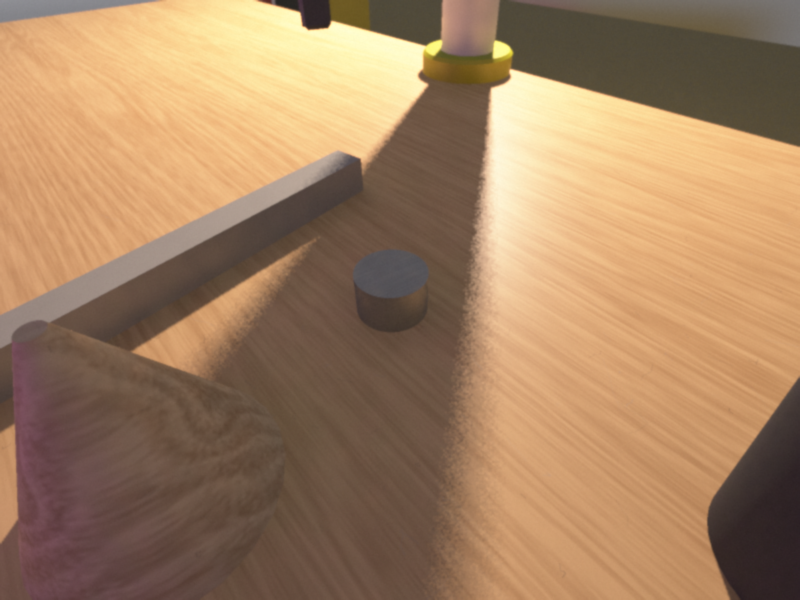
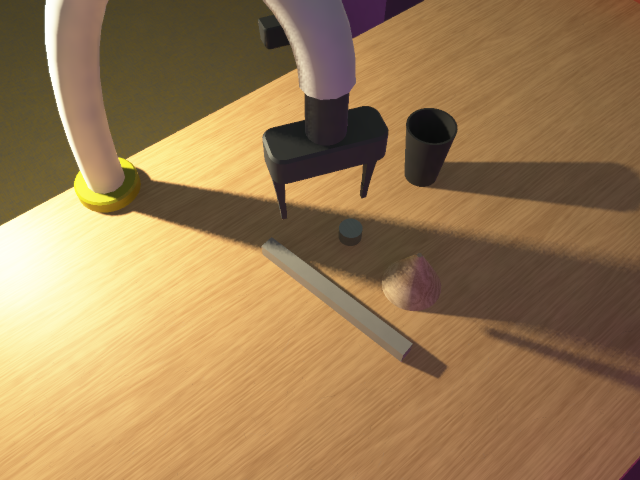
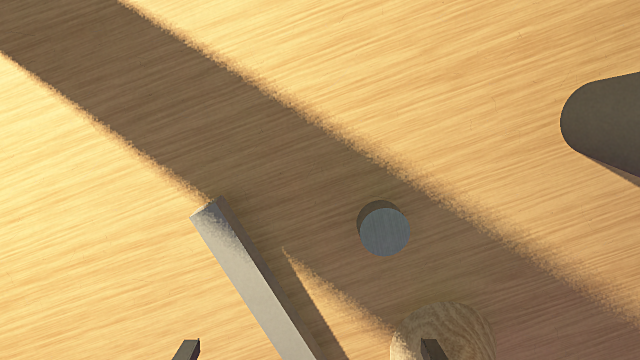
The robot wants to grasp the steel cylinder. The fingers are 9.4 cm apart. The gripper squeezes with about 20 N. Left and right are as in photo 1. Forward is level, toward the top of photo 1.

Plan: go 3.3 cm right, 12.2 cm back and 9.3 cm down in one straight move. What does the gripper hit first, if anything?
Nothing
